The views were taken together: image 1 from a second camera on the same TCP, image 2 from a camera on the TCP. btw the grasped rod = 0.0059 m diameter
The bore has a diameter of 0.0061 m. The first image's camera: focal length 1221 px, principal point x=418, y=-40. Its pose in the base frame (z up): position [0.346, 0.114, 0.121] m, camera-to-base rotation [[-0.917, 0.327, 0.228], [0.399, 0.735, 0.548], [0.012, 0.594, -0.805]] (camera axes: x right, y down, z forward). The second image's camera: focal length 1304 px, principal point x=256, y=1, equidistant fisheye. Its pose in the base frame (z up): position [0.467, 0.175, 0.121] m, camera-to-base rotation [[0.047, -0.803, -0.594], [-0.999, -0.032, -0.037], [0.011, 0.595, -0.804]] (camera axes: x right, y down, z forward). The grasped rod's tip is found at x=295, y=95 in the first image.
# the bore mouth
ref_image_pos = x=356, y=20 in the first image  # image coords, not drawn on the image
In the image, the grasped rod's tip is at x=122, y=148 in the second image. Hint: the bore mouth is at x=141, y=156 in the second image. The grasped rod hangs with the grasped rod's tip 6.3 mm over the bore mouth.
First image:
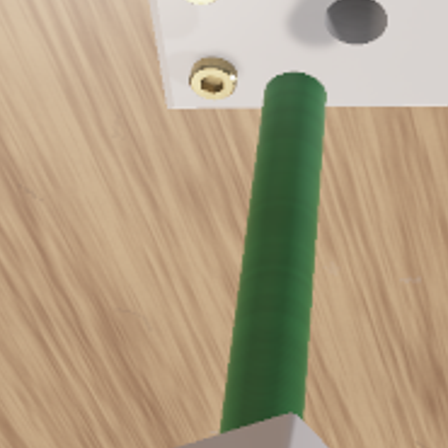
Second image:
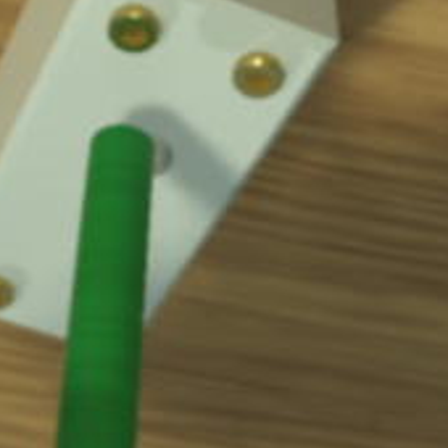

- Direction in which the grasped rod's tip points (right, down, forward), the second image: [-0.01, -0.59, 0.80]
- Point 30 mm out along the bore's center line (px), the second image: x=122, y=410
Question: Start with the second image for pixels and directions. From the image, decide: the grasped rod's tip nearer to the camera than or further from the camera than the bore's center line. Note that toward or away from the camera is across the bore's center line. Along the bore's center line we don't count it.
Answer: Nearer
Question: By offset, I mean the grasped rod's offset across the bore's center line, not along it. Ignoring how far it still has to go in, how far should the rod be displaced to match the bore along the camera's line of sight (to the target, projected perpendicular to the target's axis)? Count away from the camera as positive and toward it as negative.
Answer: +7 mm
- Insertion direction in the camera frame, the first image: [-0.01, -0.59, 0.80]
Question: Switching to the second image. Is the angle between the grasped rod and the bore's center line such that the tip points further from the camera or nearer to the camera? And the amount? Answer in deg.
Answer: 0°
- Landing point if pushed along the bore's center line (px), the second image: x=126, y=102
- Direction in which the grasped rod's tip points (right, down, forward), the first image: [-0.01, -0.59, 0.80]
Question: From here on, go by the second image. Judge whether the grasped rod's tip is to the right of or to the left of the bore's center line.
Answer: Left
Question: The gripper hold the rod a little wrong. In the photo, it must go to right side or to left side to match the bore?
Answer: Right side
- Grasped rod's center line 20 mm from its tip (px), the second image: x=105, y=321
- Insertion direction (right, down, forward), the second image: [-0.01, -0.59, 0.80]
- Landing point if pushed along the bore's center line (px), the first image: x=299, y=51
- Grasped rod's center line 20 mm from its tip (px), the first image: x=278, y=263
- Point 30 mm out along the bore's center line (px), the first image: x=344, y=267
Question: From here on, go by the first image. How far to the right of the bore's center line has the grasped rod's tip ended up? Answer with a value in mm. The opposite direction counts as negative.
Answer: -5
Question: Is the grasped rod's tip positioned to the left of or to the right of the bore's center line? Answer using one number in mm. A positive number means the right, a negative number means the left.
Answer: -5
